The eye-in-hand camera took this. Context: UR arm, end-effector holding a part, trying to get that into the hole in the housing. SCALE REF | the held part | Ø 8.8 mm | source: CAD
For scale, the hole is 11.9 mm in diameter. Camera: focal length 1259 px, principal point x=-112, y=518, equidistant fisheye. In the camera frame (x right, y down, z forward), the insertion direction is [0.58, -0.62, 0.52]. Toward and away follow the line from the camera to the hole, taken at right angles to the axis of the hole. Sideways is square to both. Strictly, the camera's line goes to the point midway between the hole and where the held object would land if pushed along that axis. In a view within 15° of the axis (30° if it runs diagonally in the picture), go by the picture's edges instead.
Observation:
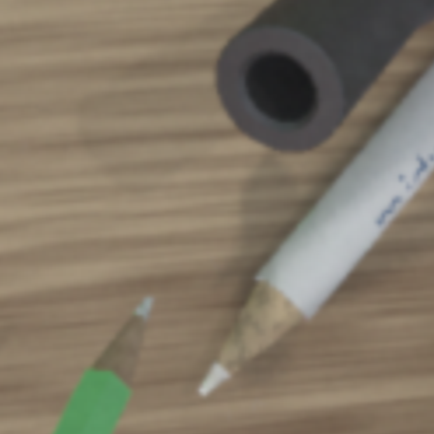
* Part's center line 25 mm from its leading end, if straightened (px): x=71, y=386
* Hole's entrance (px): x=277, y=91

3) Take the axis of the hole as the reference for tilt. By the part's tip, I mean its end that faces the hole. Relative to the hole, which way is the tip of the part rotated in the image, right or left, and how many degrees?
Left, 11 degrees

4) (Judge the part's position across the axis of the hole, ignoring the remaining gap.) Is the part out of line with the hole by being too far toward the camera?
No

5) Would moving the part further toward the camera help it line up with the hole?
Yes
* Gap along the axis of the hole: 23.9 mm
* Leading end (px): x=149, y=298

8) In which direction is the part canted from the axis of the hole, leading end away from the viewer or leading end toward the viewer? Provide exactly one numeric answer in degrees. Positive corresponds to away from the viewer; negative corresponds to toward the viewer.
-3

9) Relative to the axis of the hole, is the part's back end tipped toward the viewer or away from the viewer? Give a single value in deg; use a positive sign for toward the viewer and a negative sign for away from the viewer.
-3
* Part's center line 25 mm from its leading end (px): x=93, y=412
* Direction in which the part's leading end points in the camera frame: [0.45, -0.77, 0.46]
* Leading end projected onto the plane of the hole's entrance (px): x=211, y=227
